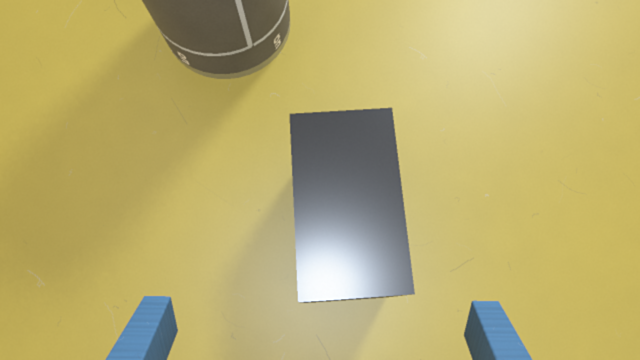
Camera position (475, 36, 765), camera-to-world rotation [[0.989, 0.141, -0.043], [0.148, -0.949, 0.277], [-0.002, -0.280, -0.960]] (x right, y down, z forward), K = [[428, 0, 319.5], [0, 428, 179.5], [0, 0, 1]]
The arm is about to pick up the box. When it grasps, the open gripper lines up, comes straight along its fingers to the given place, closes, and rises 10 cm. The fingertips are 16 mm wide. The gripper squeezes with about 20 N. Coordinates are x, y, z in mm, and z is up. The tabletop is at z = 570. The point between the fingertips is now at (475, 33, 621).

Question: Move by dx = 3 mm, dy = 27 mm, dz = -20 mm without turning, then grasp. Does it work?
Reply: Yes.

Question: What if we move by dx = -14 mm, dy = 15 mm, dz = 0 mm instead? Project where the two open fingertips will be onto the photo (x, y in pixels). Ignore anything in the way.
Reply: (146, 260) and (428, 264)

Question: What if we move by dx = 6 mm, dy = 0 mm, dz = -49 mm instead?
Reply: (224, 314) and (443, 317)

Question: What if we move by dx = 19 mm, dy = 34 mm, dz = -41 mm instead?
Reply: (267, 237) and (484, 240)

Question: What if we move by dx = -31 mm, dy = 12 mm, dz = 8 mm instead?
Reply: (78, 260) and (377, 265)

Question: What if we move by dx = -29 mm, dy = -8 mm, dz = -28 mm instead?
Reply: (120, 322) and (366, 326)
